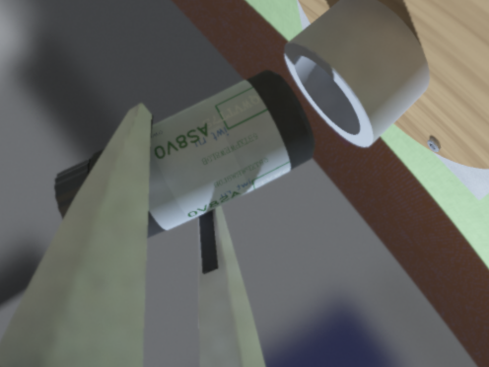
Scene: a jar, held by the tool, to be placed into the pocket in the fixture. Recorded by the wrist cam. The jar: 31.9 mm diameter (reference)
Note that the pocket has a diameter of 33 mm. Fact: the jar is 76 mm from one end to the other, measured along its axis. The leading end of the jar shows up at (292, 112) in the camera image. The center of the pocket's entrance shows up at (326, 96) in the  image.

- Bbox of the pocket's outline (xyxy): [293, 56, 360, 134]
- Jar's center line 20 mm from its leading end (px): (237, 140)
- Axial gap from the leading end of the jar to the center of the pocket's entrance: 12.7 mm
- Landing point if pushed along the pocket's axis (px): (321, 87)
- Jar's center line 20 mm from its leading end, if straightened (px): (243, 151)

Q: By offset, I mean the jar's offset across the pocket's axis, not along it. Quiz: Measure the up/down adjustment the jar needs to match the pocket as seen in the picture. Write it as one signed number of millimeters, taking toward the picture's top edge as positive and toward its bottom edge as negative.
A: -3.0 mm

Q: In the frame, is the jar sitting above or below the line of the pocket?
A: Above

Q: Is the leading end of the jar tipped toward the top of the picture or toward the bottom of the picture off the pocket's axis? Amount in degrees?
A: Down, 11°

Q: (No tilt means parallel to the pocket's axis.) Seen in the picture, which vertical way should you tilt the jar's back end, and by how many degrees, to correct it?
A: Down, 11°
